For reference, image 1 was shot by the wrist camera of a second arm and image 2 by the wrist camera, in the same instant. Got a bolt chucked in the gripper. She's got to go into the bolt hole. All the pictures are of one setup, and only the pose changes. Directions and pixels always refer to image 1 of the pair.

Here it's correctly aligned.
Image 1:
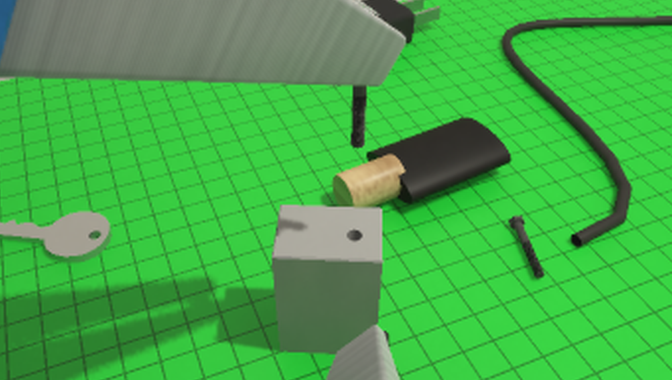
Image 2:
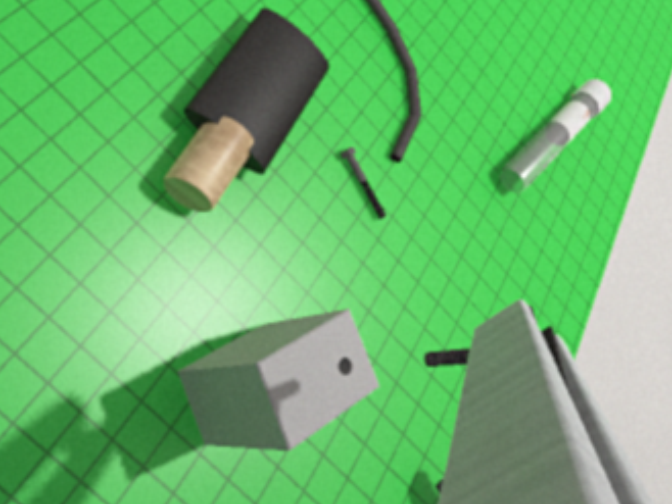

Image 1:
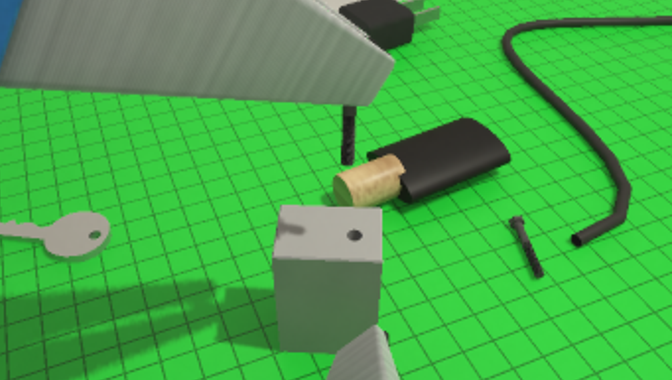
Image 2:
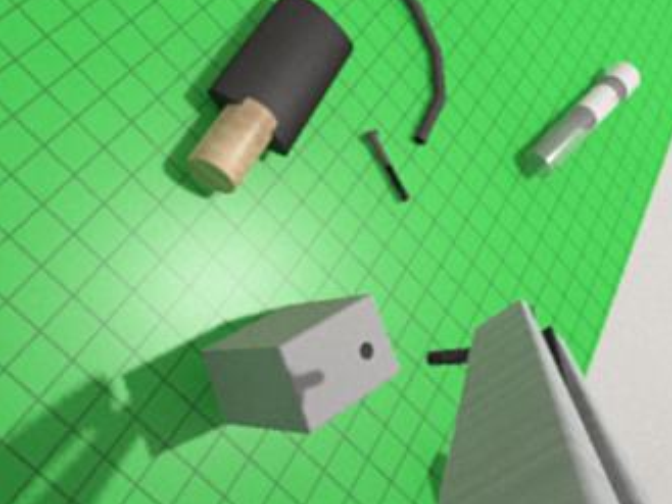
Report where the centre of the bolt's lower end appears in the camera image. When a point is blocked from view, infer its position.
(347, 163)
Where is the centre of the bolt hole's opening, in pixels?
(354, 235)
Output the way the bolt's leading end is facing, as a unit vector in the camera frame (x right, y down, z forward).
[0.00, 0.75, 0.66]
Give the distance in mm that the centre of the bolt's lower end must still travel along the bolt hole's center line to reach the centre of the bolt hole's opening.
24.0 mm

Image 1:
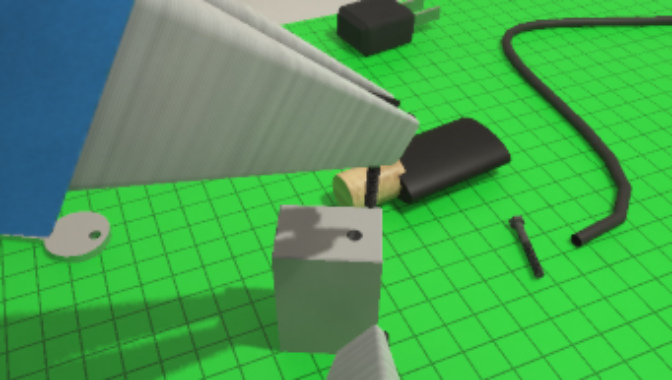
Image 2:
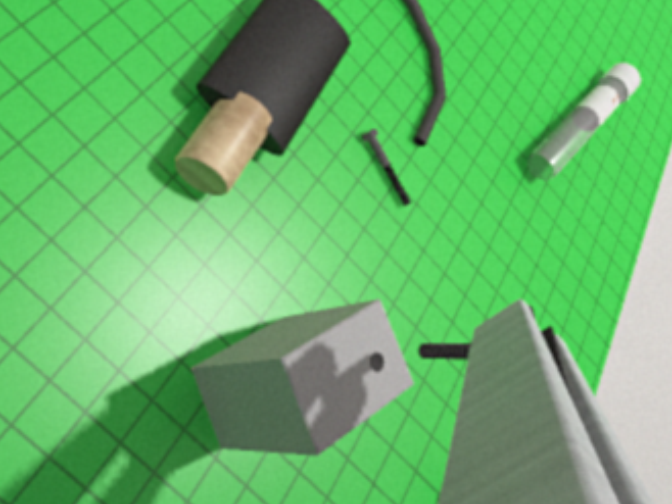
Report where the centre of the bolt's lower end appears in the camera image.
(370, 204)
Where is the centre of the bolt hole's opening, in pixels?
(354, 235)
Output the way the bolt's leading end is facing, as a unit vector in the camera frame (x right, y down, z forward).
[-0.01, 0.67, 0.74]
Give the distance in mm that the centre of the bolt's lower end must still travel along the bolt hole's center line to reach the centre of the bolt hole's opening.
10.8 mm

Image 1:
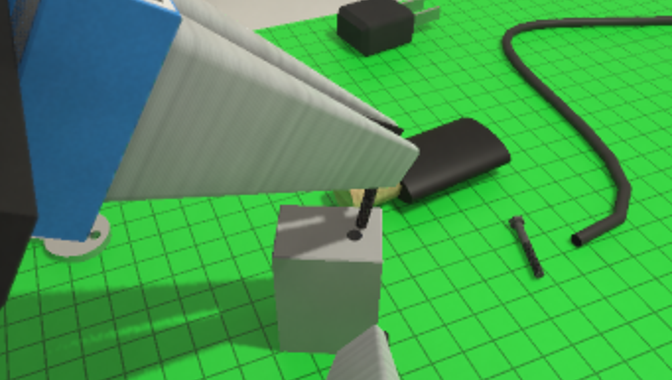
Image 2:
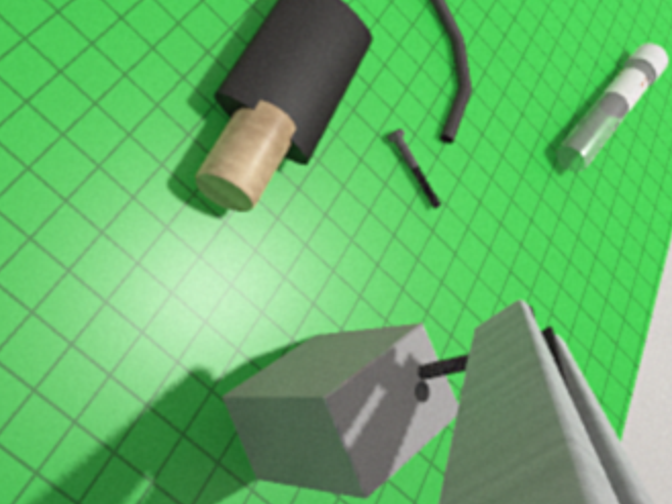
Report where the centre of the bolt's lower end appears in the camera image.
(360, 225)
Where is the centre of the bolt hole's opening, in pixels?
(354, 235)
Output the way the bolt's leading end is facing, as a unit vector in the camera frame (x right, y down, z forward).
[-0.17, 0.75, 0.64]
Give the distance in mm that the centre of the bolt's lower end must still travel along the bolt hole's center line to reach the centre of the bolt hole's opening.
0.4 mm
